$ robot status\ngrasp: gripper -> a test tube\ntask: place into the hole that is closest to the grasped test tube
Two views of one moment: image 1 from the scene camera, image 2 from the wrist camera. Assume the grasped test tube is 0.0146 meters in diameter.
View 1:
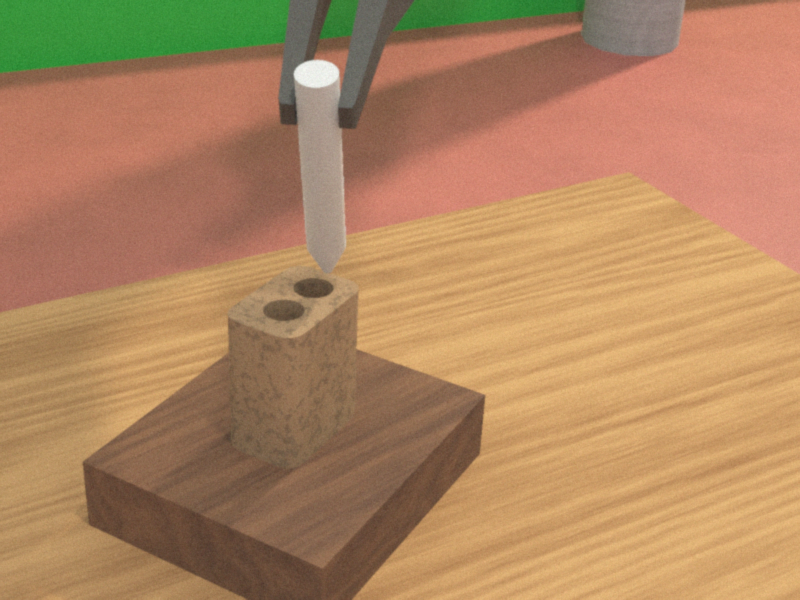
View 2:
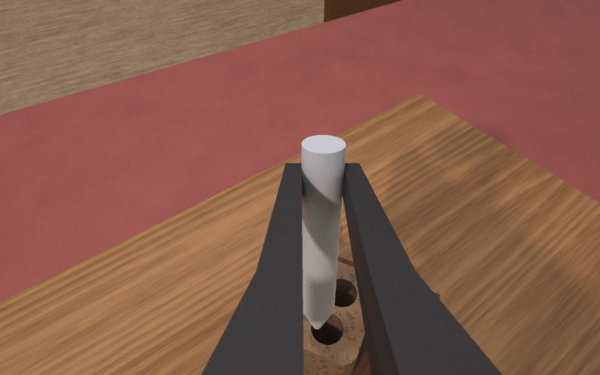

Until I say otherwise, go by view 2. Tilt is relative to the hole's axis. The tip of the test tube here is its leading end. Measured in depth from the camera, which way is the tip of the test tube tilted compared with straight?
Toward the camera
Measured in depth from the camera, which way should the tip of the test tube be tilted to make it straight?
Away from the camera
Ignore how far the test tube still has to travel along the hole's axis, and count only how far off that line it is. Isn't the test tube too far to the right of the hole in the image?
No
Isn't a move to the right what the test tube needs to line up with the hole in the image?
Yes
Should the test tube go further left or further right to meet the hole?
right
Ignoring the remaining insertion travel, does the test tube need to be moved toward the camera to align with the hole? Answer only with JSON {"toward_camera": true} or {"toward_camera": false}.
{"toward_camera": false}
